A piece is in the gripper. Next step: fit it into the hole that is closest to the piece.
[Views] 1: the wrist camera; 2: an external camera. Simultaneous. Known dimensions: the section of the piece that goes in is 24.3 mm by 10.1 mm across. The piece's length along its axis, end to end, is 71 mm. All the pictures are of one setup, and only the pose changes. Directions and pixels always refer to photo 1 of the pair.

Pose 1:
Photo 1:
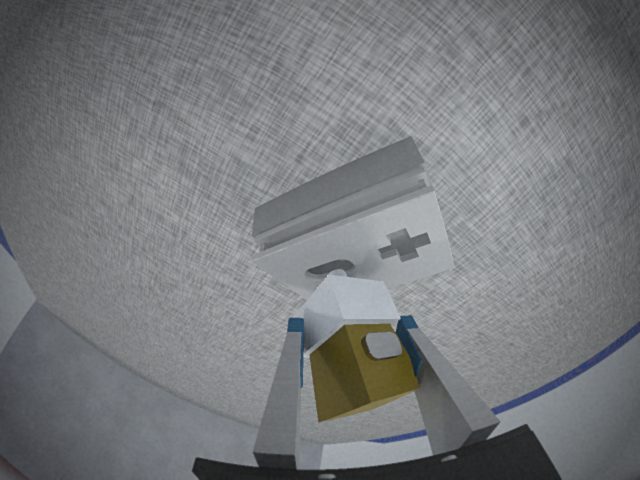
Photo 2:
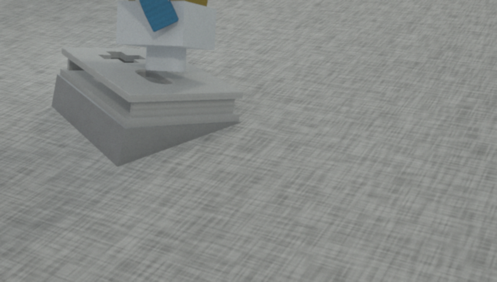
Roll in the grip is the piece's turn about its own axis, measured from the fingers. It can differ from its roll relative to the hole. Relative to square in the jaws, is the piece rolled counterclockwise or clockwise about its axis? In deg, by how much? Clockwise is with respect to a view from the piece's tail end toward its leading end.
27 deg clockwise

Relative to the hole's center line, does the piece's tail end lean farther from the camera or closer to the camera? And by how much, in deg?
4 deg closer

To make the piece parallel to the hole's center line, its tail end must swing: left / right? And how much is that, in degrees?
14 deg left

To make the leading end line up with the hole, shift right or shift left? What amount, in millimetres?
0.2 mm left
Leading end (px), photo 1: [329, 281]
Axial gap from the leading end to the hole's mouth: 3.8 mm

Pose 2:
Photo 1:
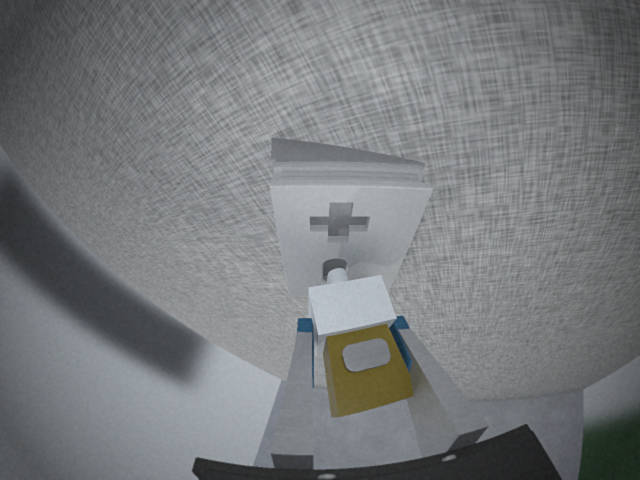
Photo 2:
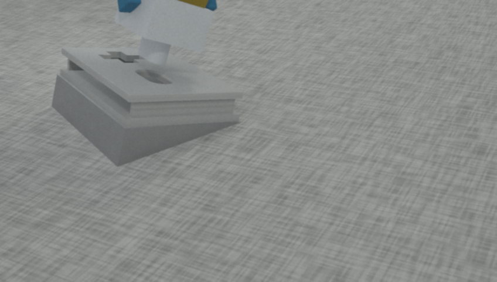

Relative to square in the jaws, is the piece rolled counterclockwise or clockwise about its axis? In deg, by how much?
0 deg

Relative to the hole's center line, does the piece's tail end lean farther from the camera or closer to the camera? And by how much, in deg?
1 deg farther

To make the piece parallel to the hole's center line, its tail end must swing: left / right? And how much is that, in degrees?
11 deg left

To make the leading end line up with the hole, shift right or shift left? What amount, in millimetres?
0.3 mm left
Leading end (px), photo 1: [335, 279]
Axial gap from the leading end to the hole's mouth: 8.1 mm

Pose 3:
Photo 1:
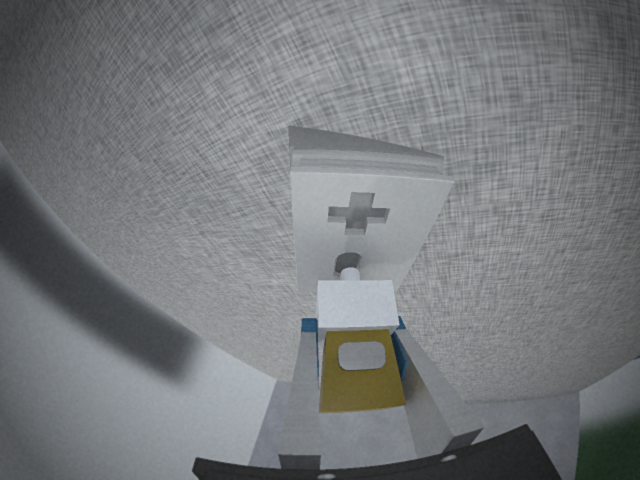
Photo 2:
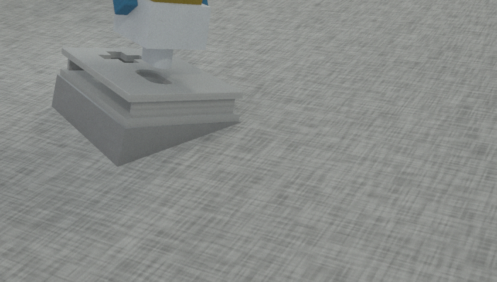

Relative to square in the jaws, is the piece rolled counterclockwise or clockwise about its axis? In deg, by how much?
0 deg

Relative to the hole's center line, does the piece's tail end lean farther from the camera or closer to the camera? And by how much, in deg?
0 deg

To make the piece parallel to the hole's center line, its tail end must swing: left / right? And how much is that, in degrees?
0 deg

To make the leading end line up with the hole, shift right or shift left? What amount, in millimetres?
0.0 mm
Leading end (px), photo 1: [348, 278]
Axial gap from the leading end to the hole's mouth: 7.4 mm
